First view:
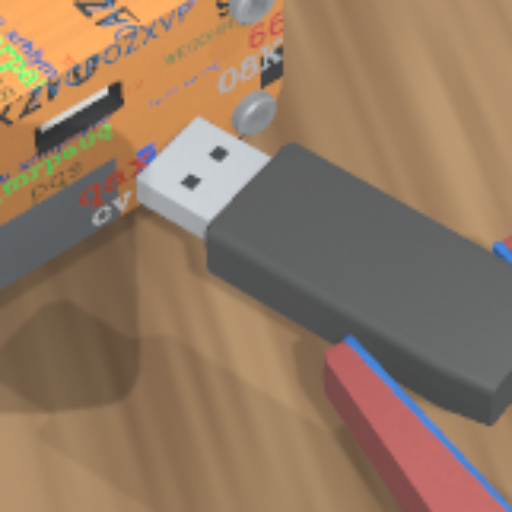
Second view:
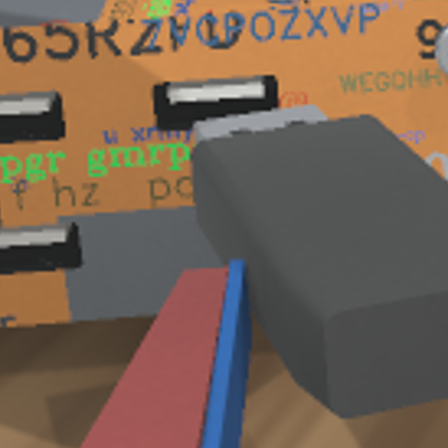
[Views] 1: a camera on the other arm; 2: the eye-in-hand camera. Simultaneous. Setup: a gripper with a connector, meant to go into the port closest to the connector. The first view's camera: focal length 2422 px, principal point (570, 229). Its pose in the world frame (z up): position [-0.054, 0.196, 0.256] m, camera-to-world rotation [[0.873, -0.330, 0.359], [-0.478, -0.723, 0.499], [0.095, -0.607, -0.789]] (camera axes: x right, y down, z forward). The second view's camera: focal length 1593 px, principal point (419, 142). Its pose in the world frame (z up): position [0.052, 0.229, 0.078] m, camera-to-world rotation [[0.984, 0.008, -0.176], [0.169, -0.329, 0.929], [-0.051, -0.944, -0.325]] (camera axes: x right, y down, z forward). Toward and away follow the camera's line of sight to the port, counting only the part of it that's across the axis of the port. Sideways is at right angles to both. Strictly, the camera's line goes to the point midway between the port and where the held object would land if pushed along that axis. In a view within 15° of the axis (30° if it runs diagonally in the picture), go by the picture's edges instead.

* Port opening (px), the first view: (79, 118)
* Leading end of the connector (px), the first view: (166, 157)
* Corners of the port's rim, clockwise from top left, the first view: (33, 129), (121, 78), (123, 106), (37, 157)
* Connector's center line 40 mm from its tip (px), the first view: (446, 318)
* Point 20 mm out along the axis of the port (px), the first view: (183, 220)
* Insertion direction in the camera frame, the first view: [-0.68, -0.62, 0.39]
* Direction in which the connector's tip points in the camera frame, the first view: [-0.84, -0.47, 0.27]
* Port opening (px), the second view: (216, 103)
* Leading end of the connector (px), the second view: (256, 134)
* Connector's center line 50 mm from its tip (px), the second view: (431, 339)
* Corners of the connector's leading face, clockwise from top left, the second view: (192, 121), (315, 102), (318, 147), (197, 166)
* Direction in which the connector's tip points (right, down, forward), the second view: [-0.33, -0.28, 0.90]
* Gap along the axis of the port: 11.4 mm
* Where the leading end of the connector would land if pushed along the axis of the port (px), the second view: (257, 99)
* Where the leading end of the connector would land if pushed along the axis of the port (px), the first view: (108, 100)
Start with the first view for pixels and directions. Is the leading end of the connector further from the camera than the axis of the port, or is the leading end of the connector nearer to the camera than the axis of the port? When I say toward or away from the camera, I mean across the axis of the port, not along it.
Further
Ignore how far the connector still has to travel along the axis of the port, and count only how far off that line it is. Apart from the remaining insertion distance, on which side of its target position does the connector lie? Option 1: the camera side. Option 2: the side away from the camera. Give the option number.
2
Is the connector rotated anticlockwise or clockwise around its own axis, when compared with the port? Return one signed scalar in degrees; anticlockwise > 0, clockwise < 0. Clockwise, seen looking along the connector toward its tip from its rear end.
0
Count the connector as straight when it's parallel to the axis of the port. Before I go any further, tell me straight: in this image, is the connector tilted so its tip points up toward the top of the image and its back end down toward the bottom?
No
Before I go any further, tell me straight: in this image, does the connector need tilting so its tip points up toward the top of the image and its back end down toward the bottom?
Yes
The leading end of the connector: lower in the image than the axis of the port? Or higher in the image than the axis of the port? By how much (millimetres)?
Higher, 3.9 mm
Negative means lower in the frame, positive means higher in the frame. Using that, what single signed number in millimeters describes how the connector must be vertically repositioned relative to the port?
-3.9 mm
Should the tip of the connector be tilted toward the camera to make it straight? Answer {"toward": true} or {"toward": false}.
{"toward": false}
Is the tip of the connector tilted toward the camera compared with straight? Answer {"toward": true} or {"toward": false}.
{"toward": true}
